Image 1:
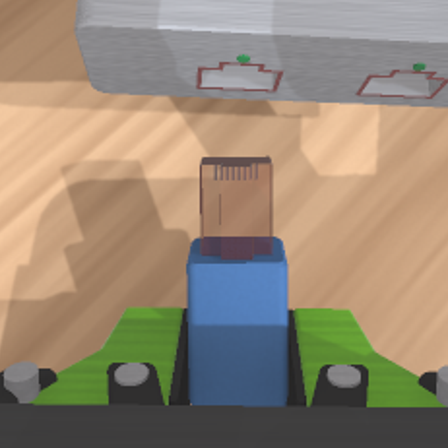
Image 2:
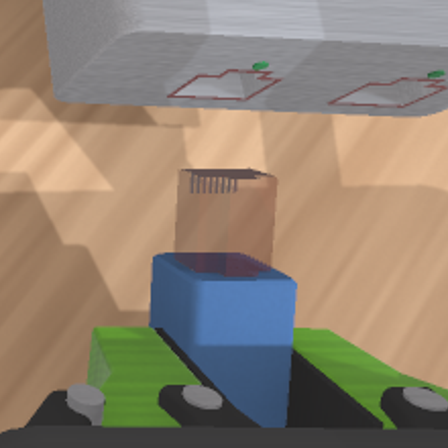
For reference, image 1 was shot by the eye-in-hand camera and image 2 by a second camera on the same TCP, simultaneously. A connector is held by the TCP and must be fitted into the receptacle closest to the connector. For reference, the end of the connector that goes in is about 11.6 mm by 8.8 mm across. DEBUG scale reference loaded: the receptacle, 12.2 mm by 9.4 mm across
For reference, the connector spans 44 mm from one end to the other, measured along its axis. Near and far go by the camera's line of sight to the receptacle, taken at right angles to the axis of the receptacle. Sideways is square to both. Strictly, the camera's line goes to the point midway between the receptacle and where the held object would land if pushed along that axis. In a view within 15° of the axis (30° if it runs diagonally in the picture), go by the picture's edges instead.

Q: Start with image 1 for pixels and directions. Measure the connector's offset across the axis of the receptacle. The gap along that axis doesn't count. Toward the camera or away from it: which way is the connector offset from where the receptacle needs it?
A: Away
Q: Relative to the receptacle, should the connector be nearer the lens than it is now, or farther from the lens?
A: Nearer
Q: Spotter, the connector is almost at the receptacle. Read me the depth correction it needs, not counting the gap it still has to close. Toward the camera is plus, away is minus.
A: +3 mm
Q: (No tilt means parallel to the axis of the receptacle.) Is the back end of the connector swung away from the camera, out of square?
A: Yes
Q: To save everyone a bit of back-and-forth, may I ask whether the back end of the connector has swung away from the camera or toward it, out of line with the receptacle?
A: Away
